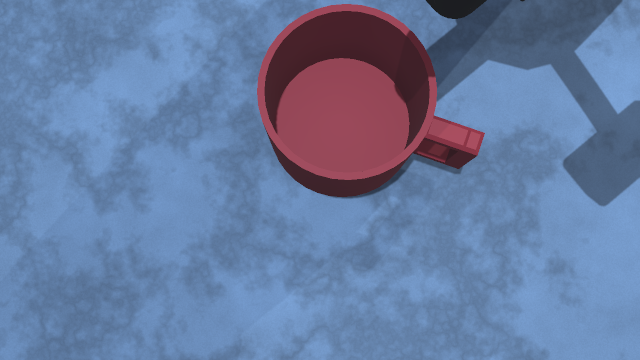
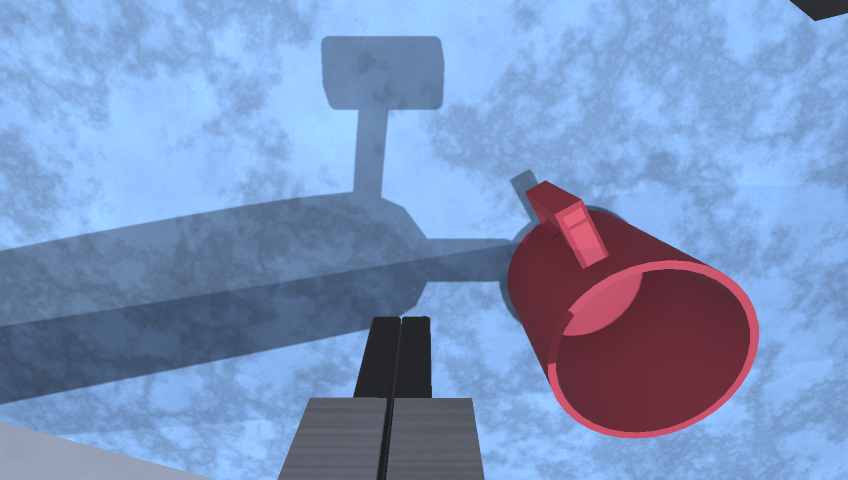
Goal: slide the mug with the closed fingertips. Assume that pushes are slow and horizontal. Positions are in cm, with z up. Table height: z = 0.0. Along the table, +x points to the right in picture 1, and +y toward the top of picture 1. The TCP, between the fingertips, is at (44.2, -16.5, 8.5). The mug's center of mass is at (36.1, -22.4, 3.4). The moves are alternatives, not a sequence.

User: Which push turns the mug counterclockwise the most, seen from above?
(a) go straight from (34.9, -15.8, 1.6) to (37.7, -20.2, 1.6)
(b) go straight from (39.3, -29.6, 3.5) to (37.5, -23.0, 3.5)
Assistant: (b)

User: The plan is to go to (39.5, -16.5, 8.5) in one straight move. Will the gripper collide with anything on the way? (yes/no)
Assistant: no

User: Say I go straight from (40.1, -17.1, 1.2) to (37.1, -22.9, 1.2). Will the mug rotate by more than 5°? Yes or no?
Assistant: Yes

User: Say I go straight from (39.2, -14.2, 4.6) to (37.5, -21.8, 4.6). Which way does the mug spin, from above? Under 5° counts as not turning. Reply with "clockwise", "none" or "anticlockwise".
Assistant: clockwise

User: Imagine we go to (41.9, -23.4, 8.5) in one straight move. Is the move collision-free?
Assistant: Yes.

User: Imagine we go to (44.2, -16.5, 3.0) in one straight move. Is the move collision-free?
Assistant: Yes.

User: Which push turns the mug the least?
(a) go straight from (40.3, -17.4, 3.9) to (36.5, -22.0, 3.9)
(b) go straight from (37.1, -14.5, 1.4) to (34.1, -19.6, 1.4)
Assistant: (a)
